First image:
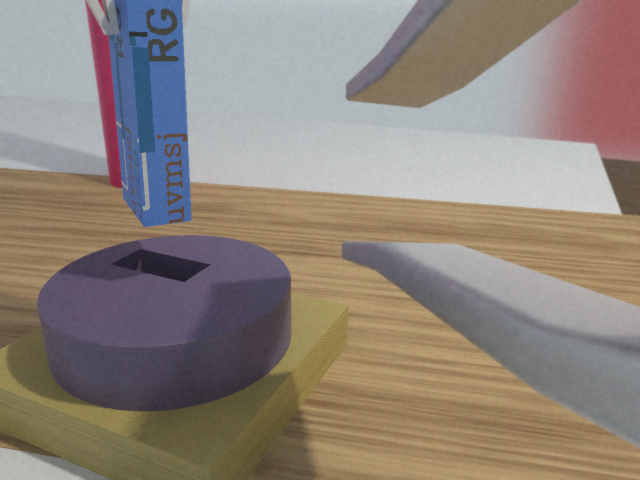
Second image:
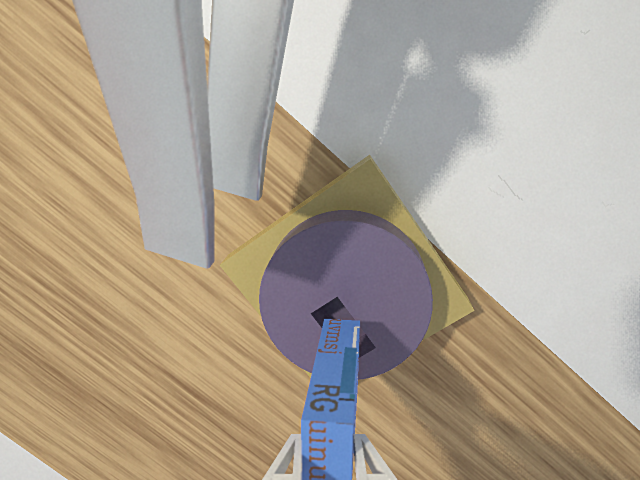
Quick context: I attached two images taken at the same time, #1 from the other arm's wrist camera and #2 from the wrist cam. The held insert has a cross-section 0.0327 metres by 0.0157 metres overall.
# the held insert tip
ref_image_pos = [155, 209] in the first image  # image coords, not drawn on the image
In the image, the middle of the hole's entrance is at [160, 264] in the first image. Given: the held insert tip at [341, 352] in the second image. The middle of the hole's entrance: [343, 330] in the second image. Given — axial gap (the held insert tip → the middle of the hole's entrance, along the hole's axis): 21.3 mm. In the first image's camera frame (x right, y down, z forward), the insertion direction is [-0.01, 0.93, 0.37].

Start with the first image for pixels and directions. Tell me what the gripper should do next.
Twist the held insert 36 deg counterclockwise, as seen from its back end. Then push it straight in.
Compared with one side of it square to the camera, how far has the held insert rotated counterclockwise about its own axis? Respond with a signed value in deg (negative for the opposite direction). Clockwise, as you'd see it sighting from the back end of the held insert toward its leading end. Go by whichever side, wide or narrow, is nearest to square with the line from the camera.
13
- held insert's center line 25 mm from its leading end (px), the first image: [150, 138]
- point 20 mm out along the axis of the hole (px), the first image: [155, 213]
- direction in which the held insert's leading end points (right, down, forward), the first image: [-0.04, 0.93, 0.36]
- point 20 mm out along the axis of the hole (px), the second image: [341, 351]
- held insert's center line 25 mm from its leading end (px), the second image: [337, 384]
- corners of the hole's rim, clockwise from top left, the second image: [310, 313], [337, 296], [376, 347], [349, 363]
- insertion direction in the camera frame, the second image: [0.08, -0.30, 0.95]
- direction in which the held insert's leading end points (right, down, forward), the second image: [0.10, -0.29, 0.95]
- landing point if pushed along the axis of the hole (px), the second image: [343, 330]
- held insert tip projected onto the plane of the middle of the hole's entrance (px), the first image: [161, 264]
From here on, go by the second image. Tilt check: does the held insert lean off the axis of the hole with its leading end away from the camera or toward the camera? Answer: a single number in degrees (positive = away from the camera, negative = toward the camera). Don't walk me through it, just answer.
0
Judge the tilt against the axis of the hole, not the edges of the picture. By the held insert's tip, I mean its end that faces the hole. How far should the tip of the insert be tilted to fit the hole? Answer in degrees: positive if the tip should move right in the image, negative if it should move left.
-2°
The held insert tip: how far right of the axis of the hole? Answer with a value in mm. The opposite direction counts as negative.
0
